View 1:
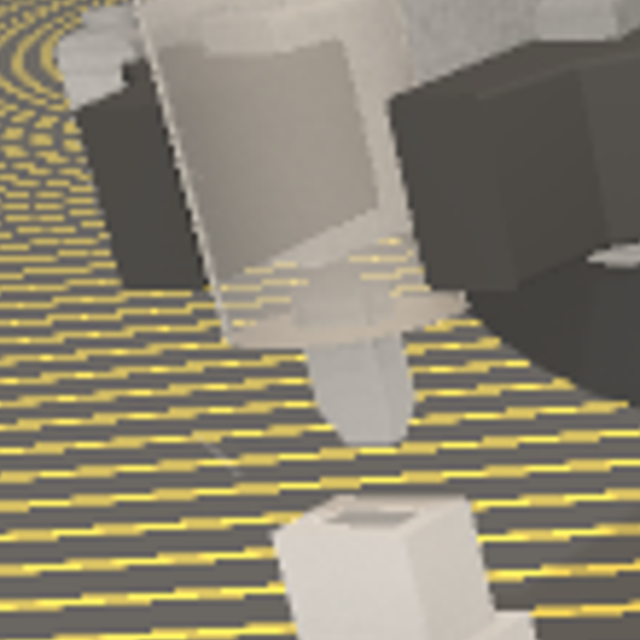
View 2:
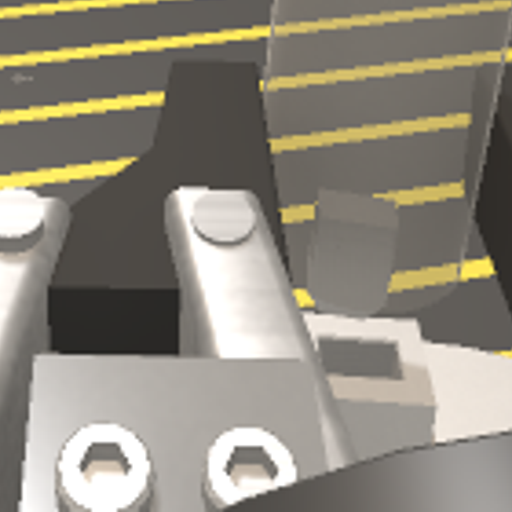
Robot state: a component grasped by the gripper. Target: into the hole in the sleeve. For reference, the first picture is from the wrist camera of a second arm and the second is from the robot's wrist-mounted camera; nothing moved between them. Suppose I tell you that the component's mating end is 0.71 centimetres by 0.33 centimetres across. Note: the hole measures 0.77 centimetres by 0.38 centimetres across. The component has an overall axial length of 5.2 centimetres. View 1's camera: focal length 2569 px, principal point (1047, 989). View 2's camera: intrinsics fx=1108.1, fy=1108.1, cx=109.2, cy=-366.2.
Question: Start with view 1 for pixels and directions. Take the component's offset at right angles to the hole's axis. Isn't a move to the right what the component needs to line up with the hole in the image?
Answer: No
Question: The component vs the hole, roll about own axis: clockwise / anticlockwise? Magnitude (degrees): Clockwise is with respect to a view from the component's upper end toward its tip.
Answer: 4° clockwise
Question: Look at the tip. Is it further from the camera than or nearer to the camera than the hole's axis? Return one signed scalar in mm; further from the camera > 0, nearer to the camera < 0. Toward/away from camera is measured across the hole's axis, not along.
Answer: -1.4
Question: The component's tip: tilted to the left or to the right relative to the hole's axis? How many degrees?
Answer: 0°
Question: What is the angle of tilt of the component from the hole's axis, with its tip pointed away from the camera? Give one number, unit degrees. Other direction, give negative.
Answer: -2
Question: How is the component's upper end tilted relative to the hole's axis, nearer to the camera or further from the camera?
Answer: further
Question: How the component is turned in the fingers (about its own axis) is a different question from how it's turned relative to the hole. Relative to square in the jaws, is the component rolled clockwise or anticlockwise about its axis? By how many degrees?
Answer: 7° clockwise
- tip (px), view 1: (376, 441)
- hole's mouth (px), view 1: (370, 516)
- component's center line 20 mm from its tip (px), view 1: (310, 177)
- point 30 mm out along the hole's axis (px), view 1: (273, 124)
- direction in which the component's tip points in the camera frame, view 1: [0.13, 0.89, 0.44]
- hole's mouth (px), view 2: (360, 356)
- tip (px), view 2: (341, 307)
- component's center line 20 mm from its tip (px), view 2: (368, 141)
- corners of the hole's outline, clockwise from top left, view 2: (318, 336), (396, 341), (403, 378), (323, 372)
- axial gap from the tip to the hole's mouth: 6.1 mm
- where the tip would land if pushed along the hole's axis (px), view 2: (336, 355)
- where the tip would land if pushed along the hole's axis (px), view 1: (394, 516)
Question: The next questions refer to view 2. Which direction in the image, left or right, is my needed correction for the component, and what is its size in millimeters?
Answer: Right, 2.2 mm
